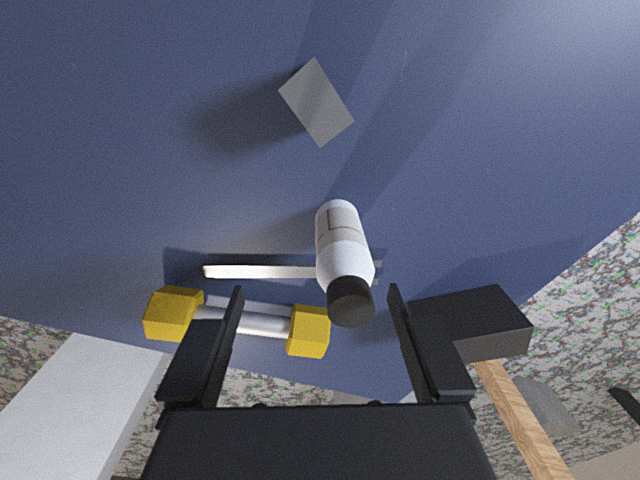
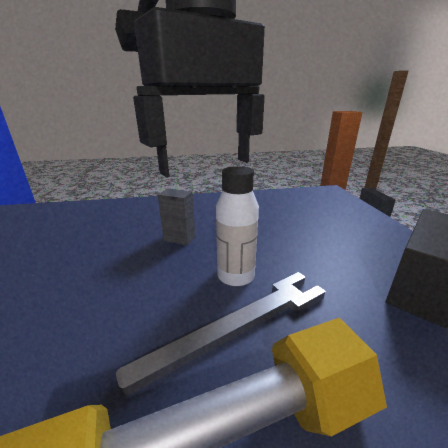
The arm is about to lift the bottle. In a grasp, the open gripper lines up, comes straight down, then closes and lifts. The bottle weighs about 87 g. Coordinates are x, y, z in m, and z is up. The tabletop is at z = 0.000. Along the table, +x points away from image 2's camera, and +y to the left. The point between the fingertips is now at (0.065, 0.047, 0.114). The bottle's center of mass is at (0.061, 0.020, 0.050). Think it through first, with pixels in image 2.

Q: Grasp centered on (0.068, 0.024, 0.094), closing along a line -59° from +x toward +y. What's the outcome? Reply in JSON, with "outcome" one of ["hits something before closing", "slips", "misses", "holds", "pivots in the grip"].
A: Open fingertips: (195, 195) and (265, 181)
Their height above the table: 0.094 m
Way in: clear.
The fingers overlap it by 0.018 m from their tips.
Width at the pads: 0.027 m
Once gripped, the pads press on it about 5° from head-on.
Weight: about 87 g
Center of mass: (236, 232), 0.008 m horizontally from the middle of where it's gripped
The pads can hold that.
Answer: {"outcome": "holds"}
